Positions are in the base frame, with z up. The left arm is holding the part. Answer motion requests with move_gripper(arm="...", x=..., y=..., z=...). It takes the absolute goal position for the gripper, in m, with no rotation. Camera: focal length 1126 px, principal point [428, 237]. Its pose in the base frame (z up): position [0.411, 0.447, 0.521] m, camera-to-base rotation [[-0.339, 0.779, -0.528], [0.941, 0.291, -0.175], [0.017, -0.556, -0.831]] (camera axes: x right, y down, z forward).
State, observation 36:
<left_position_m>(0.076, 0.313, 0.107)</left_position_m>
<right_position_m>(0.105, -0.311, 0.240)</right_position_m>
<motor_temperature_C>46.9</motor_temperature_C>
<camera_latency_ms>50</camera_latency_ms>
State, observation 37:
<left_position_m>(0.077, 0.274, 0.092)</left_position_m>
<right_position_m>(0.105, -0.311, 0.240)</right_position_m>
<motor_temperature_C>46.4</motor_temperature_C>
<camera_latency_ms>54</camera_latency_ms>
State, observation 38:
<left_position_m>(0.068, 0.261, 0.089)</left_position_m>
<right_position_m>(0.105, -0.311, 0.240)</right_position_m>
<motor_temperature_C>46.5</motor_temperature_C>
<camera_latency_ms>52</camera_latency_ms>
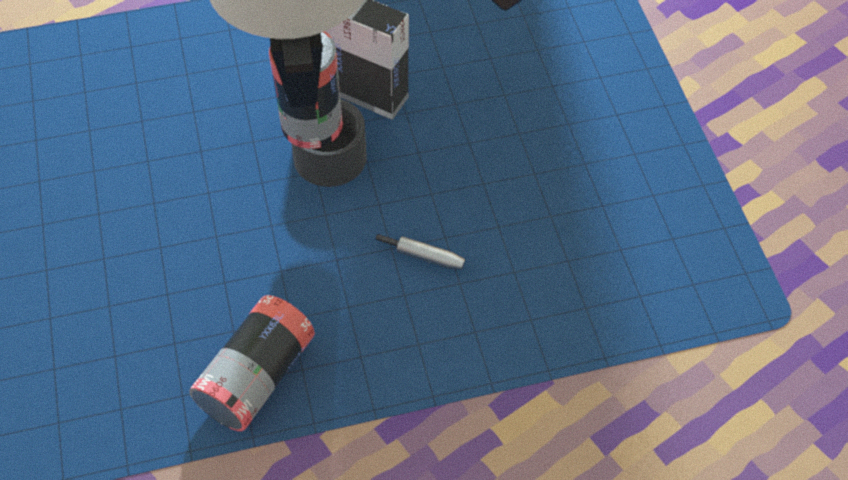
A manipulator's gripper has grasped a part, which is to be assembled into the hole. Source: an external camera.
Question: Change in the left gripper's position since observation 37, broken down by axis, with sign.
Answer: (-0.009, -0.013, -0.003)
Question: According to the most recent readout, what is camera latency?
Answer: 52 ms
